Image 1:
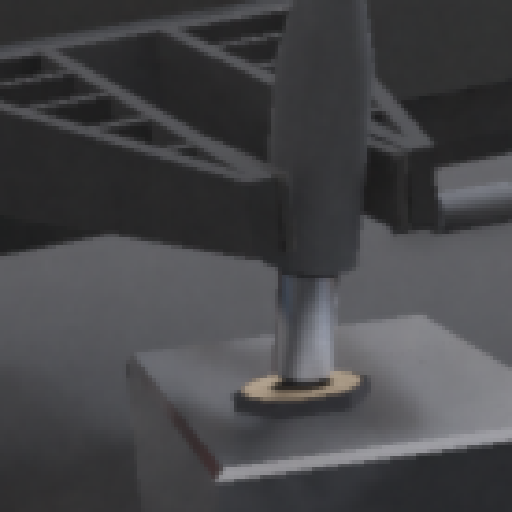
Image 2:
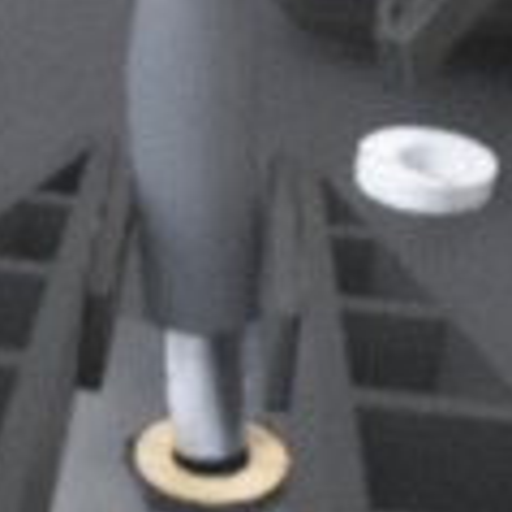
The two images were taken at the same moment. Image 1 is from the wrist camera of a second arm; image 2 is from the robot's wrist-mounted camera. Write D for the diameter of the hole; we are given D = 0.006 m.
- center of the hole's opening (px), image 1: (301, 385)
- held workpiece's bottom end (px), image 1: (300, 380)
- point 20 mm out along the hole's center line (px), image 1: (283, 165)
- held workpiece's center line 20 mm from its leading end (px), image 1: (317, 161)
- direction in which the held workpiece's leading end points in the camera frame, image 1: [-0.04, 0.91, 0.42]
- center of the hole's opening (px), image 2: (211, 455)
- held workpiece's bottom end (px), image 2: (211, 450)
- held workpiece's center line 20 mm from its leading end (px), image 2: (197, 187)
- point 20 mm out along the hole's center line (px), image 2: (230, 207)
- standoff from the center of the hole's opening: 0.5 mm
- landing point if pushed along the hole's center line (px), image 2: (211, 455)
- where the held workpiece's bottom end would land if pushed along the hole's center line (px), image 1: (301, 385)
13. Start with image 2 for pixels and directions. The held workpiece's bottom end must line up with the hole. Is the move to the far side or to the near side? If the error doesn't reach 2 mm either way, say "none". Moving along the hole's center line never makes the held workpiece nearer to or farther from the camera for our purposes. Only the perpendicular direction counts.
none
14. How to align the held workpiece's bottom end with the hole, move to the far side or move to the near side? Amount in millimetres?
0.0 mm
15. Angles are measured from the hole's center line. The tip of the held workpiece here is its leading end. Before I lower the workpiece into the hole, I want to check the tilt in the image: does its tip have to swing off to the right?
No
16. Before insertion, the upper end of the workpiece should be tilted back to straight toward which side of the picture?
Right
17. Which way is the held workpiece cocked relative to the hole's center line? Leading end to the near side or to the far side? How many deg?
near side, 7°
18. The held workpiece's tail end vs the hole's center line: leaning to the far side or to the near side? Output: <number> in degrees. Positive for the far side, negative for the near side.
7
